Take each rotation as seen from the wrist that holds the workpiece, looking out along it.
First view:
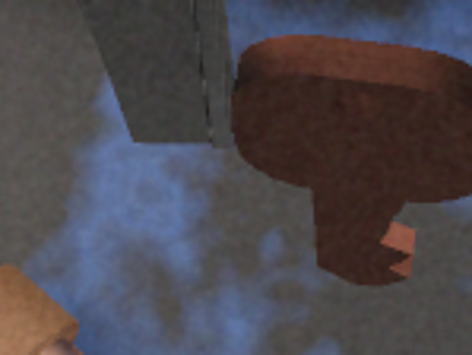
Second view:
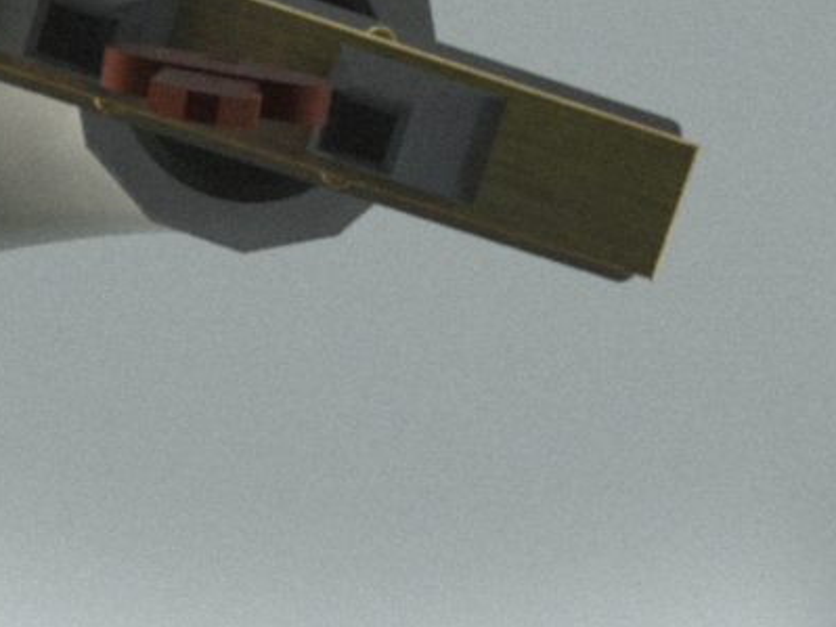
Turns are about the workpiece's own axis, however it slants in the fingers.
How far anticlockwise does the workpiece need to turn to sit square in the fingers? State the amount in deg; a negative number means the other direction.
8.1
